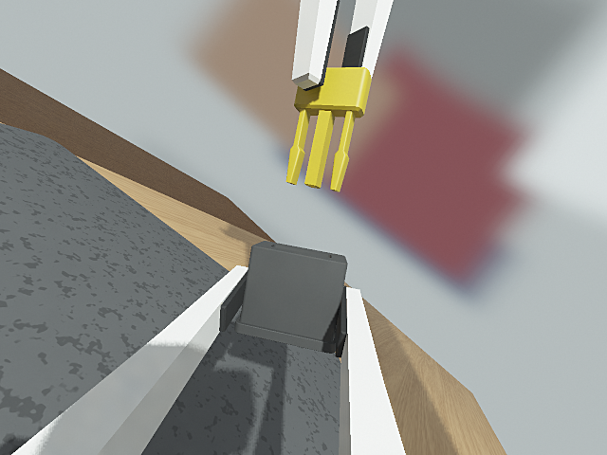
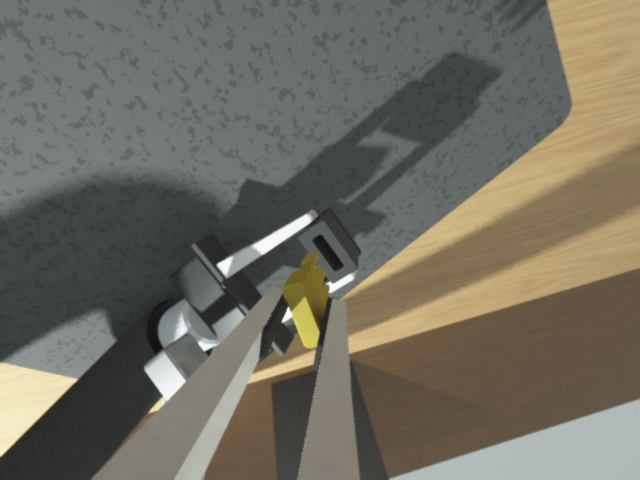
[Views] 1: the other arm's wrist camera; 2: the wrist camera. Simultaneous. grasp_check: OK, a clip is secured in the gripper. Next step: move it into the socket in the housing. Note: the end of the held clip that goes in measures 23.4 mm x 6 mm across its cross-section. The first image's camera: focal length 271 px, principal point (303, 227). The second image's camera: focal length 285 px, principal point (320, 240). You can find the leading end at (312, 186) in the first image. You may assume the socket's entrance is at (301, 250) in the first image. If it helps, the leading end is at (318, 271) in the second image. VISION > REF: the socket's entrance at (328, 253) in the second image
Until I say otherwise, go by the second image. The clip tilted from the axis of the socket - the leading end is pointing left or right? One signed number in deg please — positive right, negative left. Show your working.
Leading end at (318, 271)
30 mm back along its center line: (309, 299)
If it were straight, that would be at (307, 298)
The difference has a component of 2.4 px right
At about 2.38 px/mm, that's 2.4 / 2.38 = 1.0 mm
Its tail end leans asin(1.0 / 30) = 2° that way, so its leading end points left
Answer: -2
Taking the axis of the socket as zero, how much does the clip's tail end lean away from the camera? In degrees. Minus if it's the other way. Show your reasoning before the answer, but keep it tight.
If it were straight, the clip would be seen about 24° from end-on
It's seen about 24° from end-on
Its tail end leans 24 - 24 = 0°
Answer: 0
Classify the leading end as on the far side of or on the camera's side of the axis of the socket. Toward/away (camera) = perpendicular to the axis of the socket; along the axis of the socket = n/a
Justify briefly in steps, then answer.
The second image: leading end at (318, 271), socket at (328, 253)
The first image: leading end at (312, 186), socket at (301, 250)
Let g be the gap along the axis, d the offset away from the second image's camera, and s the offset to the right in the second image
s ≈ -1.3 mm
In the second image it looks 10.6 mm out along the axis: 0.33 g + 0.94 d + 0.01 s = 10.6
In the first image it looks 25.5 mm out along the axis: 0.99 g - 0.13 d + 0.07 s = 25.5
Solving: g = 26.1 mm, d = 2.1 mm
Answer: Far side
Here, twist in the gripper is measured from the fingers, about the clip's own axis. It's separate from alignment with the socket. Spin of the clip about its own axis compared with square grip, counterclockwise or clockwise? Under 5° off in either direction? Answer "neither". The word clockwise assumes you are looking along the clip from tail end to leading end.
Counterclockwise
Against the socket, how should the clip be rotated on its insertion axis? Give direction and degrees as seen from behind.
Anticlockwise 17°
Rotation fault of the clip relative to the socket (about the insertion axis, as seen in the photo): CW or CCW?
CW
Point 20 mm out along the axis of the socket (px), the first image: (310, 202)
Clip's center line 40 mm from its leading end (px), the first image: (333, 85)
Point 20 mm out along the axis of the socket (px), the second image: (323, 264)
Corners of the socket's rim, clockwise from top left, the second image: (311, 239), (321, 233), (344, 266), (334, 272)
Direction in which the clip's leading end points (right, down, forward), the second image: [0.11, -0.28, 0.95]
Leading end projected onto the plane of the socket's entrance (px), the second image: (324, 255)
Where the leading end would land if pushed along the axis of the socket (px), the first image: (301, 251)
